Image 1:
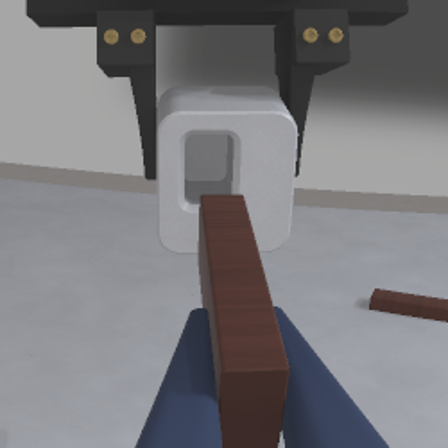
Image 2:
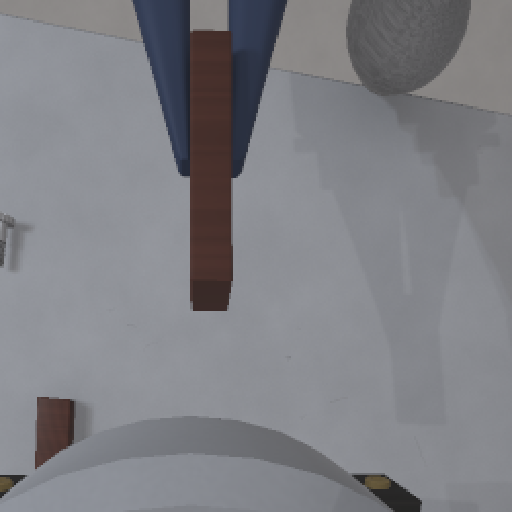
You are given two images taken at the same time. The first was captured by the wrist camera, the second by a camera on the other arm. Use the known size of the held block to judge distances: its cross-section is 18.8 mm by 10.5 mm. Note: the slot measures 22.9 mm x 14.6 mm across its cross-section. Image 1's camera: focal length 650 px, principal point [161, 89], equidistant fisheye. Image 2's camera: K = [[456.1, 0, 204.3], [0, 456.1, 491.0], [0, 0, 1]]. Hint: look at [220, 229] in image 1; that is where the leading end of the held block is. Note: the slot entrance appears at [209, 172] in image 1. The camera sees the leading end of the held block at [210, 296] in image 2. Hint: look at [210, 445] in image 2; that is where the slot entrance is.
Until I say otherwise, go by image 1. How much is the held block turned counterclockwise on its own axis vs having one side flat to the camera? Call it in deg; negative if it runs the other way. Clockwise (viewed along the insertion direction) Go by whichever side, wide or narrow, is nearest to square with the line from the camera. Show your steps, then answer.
Across its tip, its midline runs from [198, 229] to [242, 228]
Square to the camera, that would run from [198, 232] to [241, 225]
So it's rolled about 11° clockwise
=> -11
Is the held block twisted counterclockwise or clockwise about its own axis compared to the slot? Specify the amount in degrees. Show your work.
Across its tip, its midline runs from [198, 229] to [242, 228]
Matched to the slot, that would run from [198, 229] to [242, 228]
So it's rolled about 0°
=> 0 degrees
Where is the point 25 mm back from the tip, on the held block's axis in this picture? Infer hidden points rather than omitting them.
[230, 285]
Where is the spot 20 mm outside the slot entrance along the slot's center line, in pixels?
[214, 201]
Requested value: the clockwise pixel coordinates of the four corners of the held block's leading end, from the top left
[199, 193], [244, 193], [240, 262], [197, 262]
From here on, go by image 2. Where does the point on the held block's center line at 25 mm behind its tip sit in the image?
[210, 204]
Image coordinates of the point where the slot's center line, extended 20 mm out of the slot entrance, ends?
[210, 370]
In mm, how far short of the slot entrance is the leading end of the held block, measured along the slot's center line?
39.2 mm
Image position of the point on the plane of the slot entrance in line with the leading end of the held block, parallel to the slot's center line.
[210, 444]
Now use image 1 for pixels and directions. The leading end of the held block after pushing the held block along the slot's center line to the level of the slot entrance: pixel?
[209, 166]
